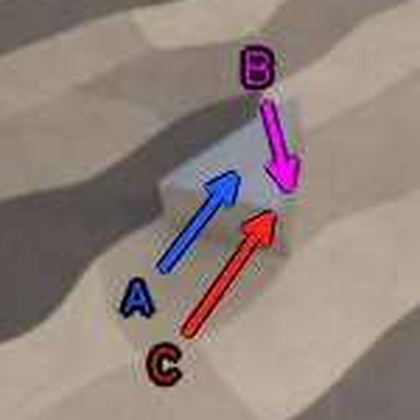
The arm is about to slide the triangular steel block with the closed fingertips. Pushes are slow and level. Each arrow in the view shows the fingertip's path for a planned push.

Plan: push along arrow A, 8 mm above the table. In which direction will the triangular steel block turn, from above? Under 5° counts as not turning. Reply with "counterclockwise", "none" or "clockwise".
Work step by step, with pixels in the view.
The push goes from (163, 267) to (232, 177).
In the view, it goes mostly up.
The center of mass is at (251, 183).
The push's line passes left of the center of mass.
Pushing up, left of the center of mass, turns it clockwise.
Answer: clockwise
